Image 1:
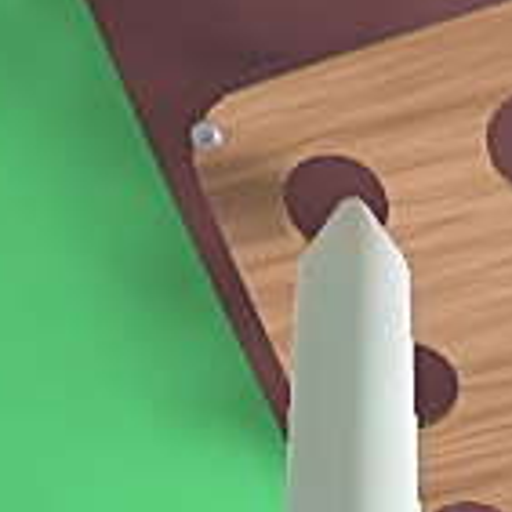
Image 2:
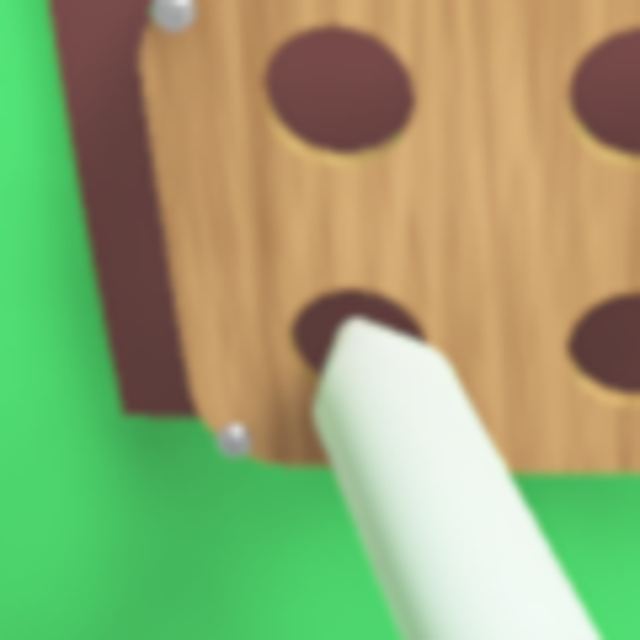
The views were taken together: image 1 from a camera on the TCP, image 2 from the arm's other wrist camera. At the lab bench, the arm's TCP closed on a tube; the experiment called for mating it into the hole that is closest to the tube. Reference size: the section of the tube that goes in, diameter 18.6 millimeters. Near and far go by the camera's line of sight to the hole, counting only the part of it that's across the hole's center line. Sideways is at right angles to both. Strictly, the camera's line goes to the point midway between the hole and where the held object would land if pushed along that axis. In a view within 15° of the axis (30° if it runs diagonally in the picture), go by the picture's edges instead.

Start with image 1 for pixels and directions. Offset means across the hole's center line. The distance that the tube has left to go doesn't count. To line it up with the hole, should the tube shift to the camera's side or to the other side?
the other side
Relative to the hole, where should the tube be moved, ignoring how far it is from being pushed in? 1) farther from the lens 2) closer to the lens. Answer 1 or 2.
1
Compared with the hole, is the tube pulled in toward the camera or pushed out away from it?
Pulled in
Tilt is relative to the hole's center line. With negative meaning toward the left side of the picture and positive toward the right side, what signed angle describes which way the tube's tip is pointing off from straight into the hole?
-16.6°
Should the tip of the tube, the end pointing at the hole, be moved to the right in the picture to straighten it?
Yes
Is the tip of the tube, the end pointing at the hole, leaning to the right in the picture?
No
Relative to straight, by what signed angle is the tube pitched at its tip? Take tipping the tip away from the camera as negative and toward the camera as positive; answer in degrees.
+13.3°
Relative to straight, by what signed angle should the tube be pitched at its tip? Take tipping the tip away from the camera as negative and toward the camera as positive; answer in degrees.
-13.3°
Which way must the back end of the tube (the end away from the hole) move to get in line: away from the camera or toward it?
Toward it
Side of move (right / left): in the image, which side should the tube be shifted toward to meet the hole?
Left
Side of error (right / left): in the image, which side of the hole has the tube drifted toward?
Right
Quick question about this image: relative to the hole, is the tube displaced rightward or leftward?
It's displaced rightward.
